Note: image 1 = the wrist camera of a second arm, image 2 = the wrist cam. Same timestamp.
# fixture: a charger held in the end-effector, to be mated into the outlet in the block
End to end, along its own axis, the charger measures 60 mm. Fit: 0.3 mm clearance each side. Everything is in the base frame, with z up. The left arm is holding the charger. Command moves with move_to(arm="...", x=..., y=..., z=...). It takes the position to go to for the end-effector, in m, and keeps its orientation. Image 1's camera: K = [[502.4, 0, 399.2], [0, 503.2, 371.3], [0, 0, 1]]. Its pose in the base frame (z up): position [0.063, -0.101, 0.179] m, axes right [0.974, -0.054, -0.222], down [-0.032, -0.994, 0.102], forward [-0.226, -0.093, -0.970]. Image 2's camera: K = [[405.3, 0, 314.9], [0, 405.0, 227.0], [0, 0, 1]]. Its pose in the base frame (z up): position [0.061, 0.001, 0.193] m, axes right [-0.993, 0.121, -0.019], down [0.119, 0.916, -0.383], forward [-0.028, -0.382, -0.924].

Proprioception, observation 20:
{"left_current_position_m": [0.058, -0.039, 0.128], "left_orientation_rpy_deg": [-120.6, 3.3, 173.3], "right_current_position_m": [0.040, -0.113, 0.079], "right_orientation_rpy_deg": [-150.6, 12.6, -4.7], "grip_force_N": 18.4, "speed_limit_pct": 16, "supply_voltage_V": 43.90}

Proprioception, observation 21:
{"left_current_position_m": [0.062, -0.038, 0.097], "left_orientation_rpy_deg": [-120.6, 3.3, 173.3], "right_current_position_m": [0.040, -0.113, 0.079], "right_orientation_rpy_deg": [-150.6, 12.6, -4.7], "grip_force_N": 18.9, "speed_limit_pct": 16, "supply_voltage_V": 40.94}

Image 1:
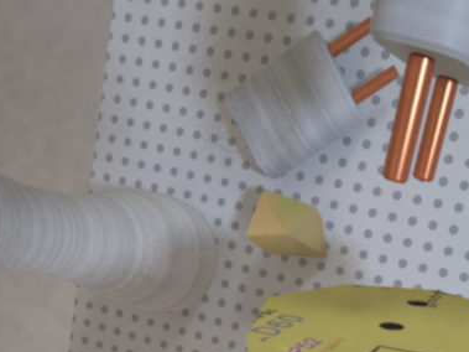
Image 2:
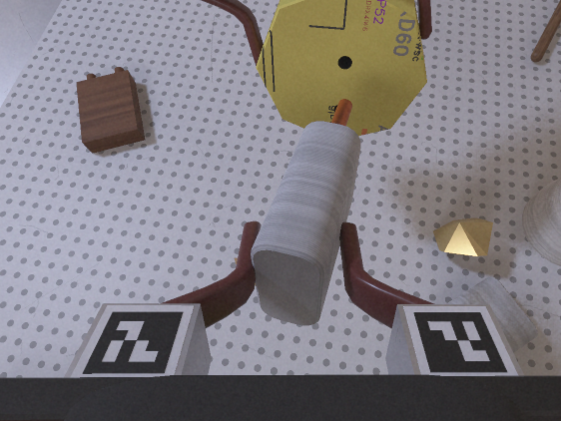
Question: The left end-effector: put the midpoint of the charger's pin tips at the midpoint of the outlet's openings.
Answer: move_to(arm="left", x=0.058, y=-0.062, z=0.089)
